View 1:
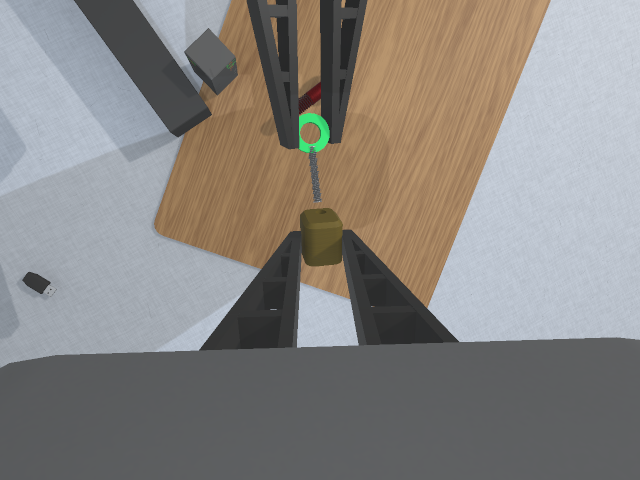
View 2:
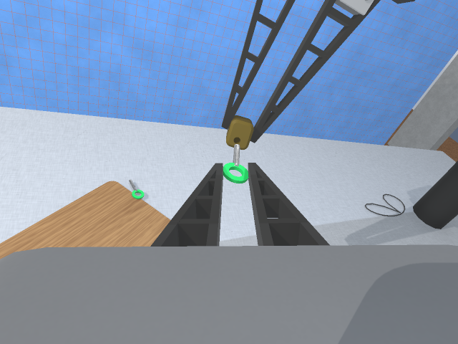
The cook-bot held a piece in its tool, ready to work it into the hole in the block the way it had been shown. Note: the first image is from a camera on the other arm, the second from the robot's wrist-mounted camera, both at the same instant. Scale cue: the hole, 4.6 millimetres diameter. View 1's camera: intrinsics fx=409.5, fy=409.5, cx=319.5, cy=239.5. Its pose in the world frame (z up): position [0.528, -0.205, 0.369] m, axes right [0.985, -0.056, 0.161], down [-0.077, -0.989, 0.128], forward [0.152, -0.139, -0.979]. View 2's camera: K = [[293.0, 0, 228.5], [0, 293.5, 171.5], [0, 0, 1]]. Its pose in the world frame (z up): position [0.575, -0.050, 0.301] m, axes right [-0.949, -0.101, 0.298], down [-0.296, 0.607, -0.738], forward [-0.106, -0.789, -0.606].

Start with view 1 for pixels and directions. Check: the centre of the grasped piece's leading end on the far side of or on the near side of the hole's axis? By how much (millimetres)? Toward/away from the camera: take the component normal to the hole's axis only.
2.8 mm to the far side

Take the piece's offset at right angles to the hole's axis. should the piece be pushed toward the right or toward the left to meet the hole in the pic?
toward the right

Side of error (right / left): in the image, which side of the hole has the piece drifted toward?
Left

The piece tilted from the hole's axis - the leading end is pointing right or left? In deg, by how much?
5.9° right

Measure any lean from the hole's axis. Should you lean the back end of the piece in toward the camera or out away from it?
toward
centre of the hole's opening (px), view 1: (320, 211)
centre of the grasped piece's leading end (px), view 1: (317, 202)
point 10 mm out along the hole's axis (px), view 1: (320, 189)
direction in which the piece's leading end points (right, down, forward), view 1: [0.11, 0.98, 0.15]
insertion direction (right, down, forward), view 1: [0.00, 0.90, 0.43]
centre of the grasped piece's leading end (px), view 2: (237, 146)
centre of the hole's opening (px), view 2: (237, 140)
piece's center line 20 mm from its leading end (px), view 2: (236, 164)
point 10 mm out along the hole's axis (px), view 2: (237, 144)
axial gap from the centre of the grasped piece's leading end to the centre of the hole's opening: 3.4 mm
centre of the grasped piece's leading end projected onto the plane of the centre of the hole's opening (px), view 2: (236, 144)
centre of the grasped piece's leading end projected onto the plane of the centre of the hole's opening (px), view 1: (317, 209)

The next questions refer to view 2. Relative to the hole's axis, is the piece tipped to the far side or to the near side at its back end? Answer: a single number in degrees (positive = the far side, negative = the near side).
17.2

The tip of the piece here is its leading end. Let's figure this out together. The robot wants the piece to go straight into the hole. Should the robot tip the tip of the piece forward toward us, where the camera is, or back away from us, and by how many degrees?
Back away from us, 17.2 degrees.
